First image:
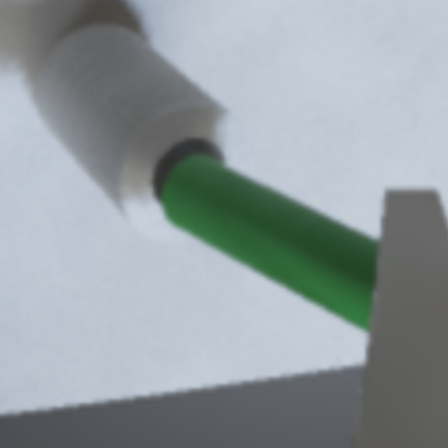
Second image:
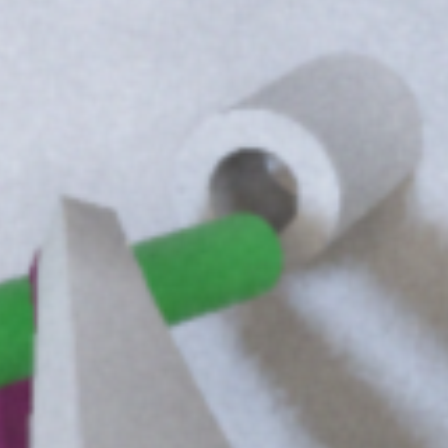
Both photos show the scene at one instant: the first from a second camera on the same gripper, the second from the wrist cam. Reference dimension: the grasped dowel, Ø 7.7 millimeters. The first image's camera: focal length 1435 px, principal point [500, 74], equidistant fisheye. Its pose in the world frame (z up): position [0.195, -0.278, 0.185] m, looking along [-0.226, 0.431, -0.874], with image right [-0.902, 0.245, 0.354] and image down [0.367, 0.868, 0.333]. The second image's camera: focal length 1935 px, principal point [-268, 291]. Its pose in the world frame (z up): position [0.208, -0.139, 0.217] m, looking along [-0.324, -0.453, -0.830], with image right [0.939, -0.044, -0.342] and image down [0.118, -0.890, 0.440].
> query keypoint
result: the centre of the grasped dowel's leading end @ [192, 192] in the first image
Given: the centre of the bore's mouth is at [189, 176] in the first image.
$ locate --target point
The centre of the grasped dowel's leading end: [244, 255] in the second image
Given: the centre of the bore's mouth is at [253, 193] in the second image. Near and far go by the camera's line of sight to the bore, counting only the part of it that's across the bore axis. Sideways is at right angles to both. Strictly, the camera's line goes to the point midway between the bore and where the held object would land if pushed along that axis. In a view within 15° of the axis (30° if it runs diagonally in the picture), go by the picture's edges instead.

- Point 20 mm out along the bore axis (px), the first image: [280, 262]
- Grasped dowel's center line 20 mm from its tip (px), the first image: [332, 265]
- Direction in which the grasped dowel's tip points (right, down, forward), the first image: [-0.76, -0.27, 0.60]
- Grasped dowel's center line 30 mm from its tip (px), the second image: [31, 324]
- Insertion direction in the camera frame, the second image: [0.56, -0.29, 0.78]
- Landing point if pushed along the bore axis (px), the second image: [273, 232]
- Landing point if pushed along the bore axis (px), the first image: [161, 161]
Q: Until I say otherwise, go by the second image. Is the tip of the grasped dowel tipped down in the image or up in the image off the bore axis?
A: Down
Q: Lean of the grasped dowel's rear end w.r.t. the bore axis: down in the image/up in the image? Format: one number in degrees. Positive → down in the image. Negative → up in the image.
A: -2.9
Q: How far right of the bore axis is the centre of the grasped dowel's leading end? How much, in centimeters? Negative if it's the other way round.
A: 0.22
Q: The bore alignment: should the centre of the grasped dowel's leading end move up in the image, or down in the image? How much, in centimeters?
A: Up, 0.33 cm
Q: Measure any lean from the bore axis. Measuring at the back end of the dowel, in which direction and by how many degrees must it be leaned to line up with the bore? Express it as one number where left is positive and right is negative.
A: -13.0°
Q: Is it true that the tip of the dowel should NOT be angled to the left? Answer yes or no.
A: no
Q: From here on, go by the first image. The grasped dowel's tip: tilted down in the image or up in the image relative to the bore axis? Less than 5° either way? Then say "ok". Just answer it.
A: Down
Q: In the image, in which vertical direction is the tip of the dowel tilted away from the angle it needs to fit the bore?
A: Down
